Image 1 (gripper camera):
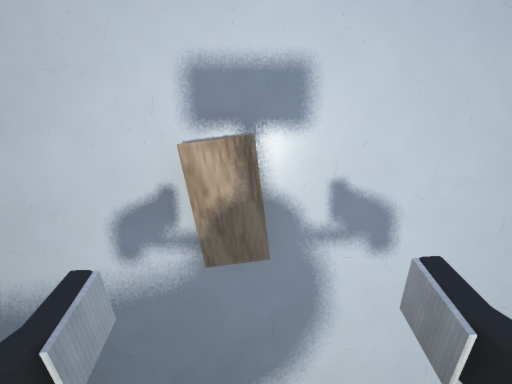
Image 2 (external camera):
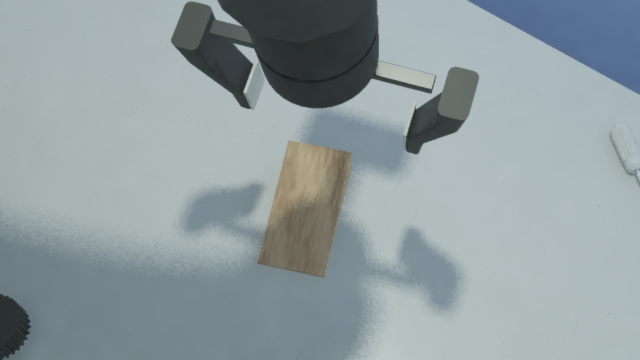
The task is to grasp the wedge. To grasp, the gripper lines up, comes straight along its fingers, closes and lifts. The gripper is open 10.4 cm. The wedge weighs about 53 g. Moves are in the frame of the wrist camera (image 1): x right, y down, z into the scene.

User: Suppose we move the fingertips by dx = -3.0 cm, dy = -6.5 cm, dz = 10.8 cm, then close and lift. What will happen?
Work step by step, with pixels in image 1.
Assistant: Open fingertips: (140, 150) and (288, 145)
Their height above the table: 2.9 cm
Way in: clear.
Between the pads: nothing. They close 0.2 cm short of it.
Answer: The fingers miss it, and close on air.
